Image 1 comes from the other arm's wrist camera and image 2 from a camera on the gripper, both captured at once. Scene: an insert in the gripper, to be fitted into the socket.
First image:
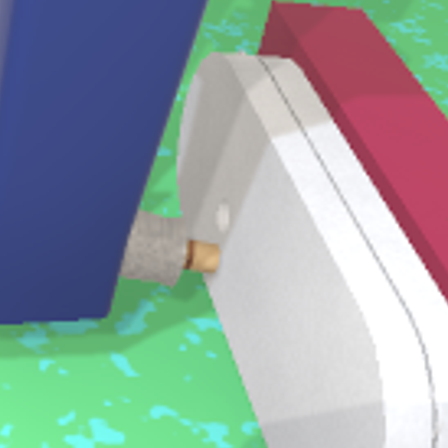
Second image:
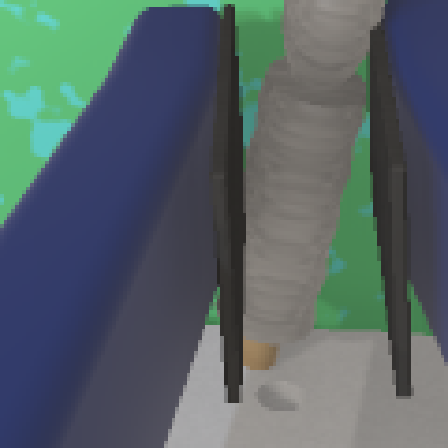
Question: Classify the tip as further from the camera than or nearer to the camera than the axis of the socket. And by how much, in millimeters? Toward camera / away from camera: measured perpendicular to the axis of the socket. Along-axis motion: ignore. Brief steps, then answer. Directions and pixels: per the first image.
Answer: The first image: tip at (215, 259), socket at (223, 216)
The second image: tip at (255, 356), socket at (281, 396)
Let g be the gap along the axis, d the offset away from the first image's camera, and s the offset downward in the first image
s ≈ 6.6 mm
In the first image it looks 0.9 mm out along the axis: 0.94 g + 0.33 d - 0.01 s = 0.9
In the second image it looks -3.1 mm across the axis (right is positive): 0.77 d - 0.64 s = -3.1
Solving: g = 0.5 mm, d = 1.5 mm
So: 1.5 mm further
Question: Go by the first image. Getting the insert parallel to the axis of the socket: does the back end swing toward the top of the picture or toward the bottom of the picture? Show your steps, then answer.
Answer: Tip at (215, 259)
10 mm back along its center line: (151, 247)
If it were straight, that would be at (151, 255)
The difference has a component of 8.1 px toward the top of the picture
At about 6.61 px/mm, that's 8.1 / 6.61 = 1.2 mm
Its back end leans asin(1.2 / 10) = 7° that way, so its tip points toward the bottom of the picture
So: Down
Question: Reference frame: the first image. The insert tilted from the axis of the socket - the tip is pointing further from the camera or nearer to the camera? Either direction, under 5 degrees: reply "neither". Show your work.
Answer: Tip at (215, 259)
10 mm back along its center line: (151, 247)
If it were straight, that would be at (151, 255)
The difference has a component of 1.2 px further from the camera
At about 1.87 px/mm, that's 1.2 / 1.87 = 0.6 mm
Its back end leans asin(0.6 / 10) = 3° that way, so its tip points nearer to the camera
So: neither
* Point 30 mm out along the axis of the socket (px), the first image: (28, 204)
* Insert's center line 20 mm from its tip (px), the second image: (289, 203)
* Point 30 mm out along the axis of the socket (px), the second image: (298, 142)
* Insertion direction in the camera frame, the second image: [-0.02, 0.90, 0.44]
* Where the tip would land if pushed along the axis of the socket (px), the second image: (255, 360)
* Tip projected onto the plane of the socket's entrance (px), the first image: (218, 259)
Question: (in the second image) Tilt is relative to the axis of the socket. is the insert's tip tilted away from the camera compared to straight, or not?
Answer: yes
